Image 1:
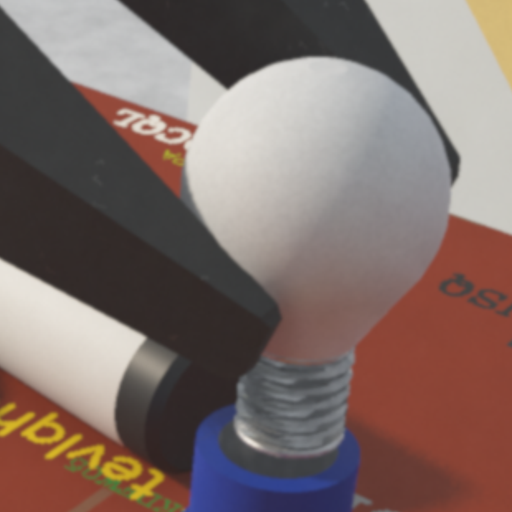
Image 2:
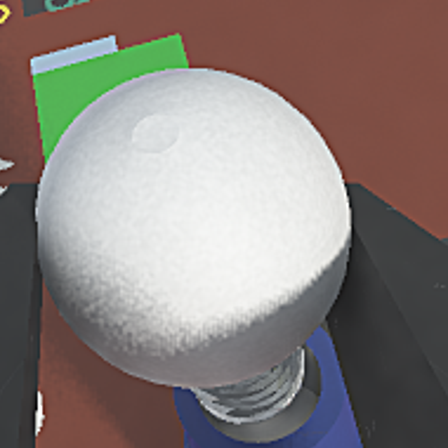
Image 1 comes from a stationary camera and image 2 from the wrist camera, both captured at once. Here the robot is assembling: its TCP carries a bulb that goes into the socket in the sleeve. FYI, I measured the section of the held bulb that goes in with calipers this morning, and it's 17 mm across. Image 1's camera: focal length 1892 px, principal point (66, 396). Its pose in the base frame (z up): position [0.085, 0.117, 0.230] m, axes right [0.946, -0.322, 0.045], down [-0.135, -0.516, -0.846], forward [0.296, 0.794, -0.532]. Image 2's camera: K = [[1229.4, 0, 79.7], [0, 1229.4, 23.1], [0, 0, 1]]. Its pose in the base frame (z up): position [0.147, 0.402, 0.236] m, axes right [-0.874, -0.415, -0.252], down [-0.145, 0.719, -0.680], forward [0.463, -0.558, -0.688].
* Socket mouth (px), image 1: (278, 444)
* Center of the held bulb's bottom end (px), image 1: (288, 431)
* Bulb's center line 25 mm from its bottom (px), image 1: (304, 283)
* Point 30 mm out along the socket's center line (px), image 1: (300, 270)
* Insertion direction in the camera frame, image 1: [-0.05, 0.85, 0.53]
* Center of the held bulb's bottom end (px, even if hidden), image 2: (246, 370)
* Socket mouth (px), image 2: (258, 382)
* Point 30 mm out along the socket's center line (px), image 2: (222, 268)
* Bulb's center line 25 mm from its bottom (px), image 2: (213, 282)
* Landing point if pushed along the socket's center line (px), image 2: (249, 377)
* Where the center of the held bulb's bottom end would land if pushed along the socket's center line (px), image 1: (287, 444)
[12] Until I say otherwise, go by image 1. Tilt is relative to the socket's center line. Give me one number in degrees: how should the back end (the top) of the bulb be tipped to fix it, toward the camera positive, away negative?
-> +2°
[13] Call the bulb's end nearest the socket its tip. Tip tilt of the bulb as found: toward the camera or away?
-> As found, the tip is tilted 2° toward the camera.
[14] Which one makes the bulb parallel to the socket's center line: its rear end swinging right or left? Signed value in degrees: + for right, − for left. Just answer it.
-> 1
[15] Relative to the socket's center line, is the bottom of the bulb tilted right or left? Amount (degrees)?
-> 1° right
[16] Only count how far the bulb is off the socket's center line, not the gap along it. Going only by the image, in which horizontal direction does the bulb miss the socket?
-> Rightward
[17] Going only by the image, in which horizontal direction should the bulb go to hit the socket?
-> Leftward
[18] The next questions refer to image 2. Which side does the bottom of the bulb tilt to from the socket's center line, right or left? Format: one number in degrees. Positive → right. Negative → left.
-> 1
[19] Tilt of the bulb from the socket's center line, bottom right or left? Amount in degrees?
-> 1° right
